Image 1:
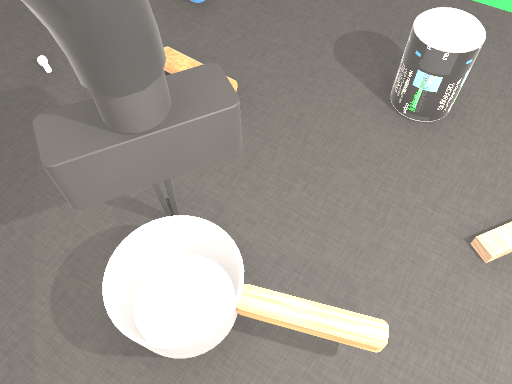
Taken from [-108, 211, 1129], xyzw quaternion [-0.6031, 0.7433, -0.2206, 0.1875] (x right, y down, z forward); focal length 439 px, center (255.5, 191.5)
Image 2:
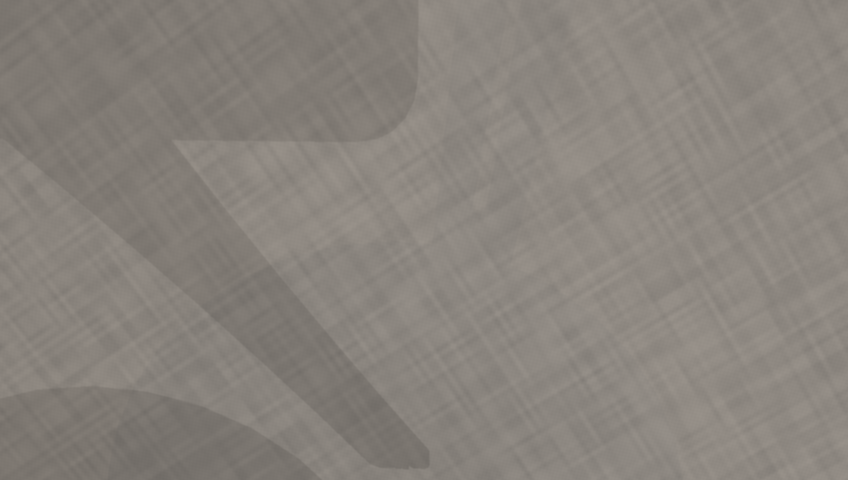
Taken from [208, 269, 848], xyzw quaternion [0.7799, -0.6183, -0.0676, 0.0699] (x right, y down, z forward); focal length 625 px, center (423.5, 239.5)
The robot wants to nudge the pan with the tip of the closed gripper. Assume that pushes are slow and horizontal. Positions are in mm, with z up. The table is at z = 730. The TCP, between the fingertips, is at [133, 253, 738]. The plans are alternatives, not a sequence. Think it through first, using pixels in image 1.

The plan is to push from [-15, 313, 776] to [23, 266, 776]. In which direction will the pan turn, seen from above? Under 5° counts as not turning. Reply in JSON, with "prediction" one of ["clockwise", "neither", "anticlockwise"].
Center of mass: [189, 294]
Path: [105, 373] to [163, 312]
Looking along the push, its line passes 1 mm right of the center of mass.
That leaves almost no lever to turn it.
Answer: {"prediction": "neither"}

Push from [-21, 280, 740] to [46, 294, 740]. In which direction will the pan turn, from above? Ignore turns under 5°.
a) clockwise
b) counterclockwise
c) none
Center of mass: [189, 294]
Path: [159, 380] to [137, 307]
Looking along the push, its line passes 48 mm left of the center of mass.
Pushing on the left turns it clockwise.
Answer: a
